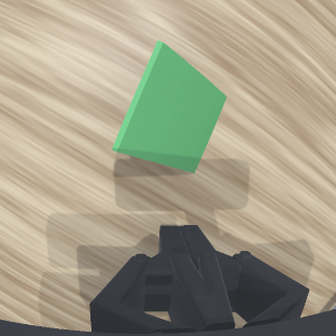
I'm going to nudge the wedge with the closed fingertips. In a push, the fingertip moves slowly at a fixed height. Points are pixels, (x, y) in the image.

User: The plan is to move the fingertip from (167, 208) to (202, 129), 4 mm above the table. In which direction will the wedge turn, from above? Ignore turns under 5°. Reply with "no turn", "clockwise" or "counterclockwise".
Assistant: counterclockwise
